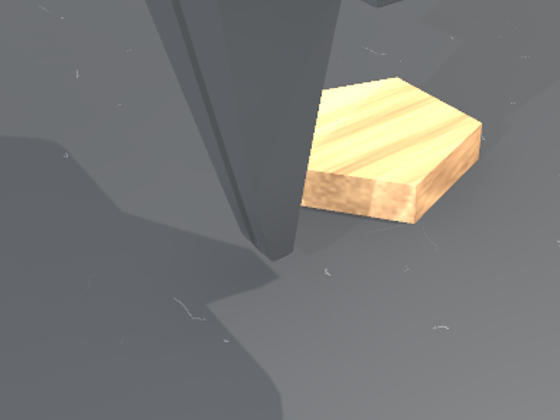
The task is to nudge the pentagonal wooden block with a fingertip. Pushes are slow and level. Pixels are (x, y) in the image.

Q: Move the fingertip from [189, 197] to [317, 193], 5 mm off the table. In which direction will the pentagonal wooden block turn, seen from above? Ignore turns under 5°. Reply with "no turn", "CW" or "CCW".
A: CCW
